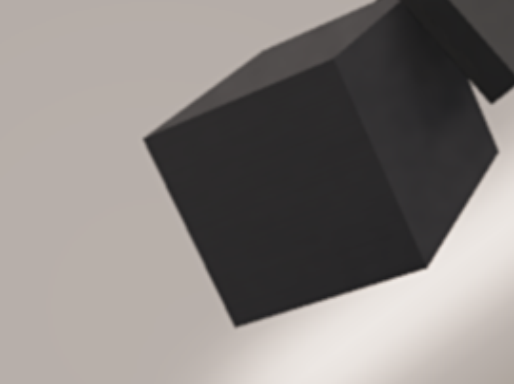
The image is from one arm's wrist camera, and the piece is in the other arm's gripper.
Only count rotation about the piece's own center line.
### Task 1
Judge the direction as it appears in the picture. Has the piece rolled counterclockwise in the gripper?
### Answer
no

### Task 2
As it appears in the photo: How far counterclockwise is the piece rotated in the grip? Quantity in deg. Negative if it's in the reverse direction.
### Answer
-18

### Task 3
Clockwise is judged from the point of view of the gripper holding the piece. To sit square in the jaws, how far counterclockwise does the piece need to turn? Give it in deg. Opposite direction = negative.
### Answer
-18

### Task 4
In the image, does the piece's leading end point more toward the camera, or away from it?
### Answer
toward
